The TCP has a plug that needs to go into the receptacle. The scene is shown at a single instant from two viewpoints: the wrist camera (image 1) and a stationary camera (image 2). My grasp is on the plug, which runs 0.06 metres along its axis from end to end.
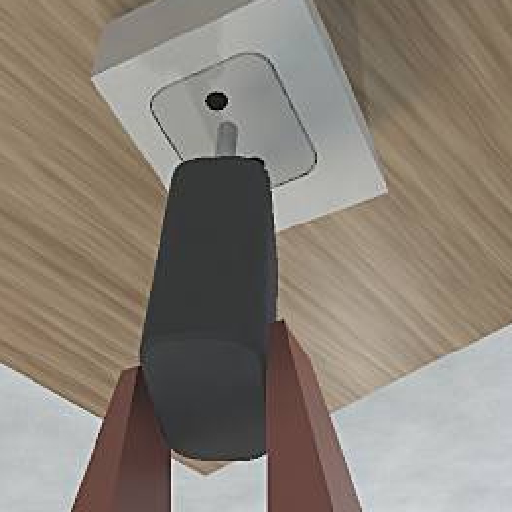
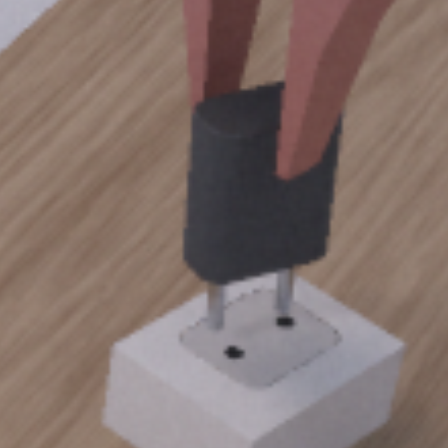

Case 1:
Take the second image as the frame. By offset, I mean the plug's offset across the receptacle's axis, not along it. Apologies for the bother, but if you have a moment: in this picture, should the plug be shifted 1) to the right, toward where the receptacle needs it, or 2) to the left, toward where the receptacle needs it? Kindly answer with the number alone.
1
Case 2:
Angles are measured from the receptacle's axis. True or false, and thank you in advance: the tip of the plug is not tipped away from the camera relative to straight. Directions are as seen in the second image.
True
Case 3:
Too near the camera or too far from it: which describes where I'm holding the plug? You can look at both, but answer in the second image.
Too near the camera.
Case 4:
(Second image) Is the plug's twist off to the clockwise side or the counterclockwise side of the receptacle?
clockwise
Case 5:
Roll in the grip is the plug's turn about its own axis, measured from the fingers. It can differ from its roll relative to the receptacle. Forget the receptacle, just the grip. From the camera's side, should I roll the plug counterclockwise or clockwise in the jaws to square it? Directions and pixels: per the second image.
counterclockwise
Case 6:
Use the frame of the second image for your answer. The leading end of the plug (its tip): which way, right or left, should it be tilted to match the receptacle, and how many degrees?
Left, 4°
